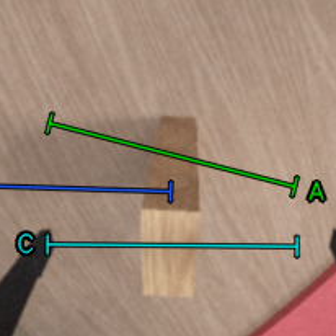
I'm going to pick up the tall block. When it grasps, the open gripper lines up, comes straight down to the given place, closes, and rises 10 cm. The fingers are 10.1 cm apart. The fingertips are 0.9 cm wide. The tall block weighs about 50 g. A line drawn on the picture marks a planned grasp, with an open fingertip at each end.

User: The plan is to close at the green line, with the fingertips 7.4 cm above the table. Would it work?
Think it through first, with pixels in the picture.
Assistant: Open fingertips: [49, 123] and [294, 186]
Way in: clear.
Between the pads: nothing. They close 0.3 cm to the side of it.
Answer: No.
